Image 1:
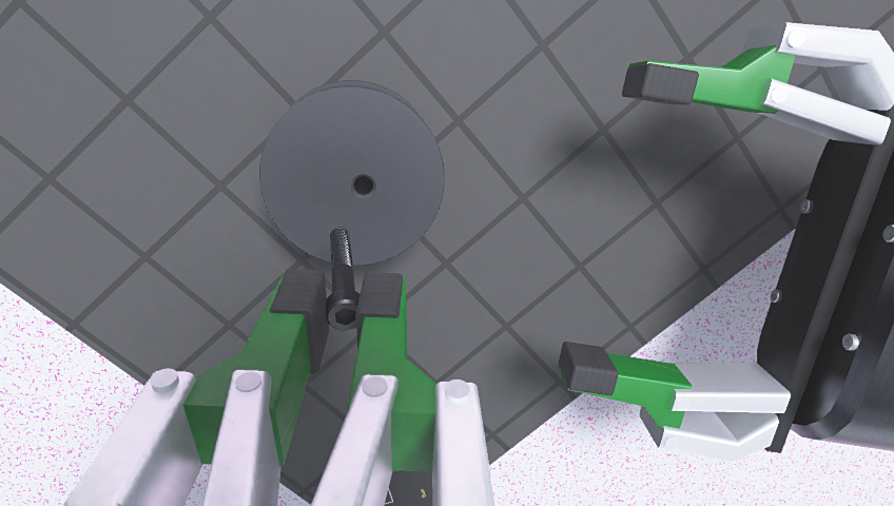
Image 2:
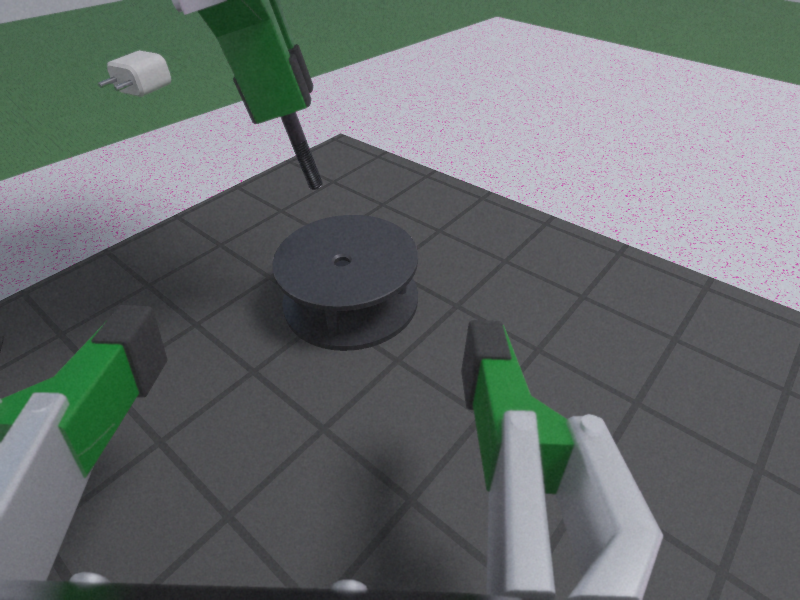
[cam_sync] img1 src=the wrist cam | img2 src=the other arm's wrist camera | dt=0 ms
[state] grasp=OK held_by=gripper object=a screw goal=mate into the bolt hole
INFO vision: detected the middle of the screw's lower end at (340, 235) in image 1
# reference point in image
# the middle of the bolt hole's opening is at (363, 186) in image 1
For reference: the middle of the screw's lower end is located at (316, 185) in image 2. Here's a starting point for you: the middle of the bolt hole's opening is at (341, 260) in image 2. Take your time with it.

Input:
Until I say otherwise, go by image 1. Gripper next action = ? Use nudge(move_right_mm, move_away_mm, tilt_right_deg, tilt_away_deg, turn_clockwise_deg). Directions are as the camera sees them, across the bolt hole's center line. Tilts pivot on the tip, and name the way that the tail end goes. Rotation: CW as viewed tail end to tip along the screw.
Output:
nudge(6.6, -7.0, -4, -10, 0)
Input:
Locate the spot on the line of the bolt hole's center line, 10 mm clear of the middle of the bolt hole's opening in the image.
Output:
(363, 193)
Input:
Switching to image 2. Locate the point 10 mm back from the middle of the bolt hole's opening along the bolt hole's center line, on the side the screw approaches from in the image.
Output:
(339, 241)
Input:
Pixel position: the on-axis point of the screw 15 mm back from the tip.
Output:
(303, 153)
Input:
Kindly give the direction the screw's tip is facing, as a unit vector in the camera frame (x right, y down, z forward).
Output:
[0.19, 0.65, 0.73]
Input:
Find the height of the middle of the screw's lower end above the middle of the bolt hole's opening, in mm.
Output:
33.1
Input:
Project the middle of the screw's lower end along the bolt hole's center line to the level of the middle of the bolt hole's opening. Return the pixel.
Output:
(326, 251)
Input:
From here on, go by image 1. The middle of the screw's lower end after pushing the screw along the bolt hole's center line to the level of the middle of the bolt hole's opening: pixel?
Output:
(343, 204)
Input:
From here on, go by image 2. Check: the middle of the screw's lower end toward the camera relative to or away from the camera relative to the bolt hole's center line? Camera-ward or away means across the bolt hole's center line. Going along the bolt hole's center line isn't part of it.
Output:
away
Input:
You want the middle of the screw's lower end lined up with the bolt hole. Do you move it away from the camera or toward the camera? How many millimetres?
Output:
7.5 mm toward
